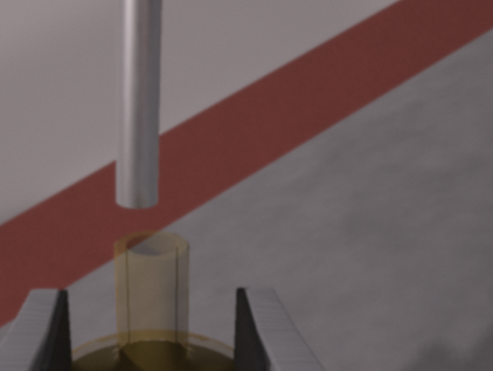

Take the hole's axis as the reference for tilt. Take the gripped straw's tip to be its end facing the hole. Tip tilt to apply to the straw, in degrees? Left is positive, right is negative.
-2°
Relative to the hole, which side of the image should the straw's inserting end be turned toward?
Right
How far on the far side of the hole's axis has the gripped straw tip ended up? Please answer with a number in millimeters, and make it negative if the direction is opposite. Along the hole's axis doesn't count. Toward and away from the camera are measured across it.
15.9
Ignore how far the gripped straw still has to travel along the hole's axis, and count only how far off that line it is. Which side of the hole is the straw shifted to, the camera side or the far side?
The far side, 15.9 mm.
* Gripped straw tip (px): x=136, y=201
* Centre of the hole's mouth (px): x=151, y=244
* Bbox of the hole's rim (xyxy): [126, 234, 177, 255]
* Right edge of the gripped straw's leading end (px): x=157, y=201
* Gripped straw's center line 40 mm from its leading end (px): x=138, y=41
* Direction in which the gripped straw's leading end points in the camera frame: [-0.02, 0.92, 0.38]
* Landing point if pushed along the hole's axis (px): x=137, y=219
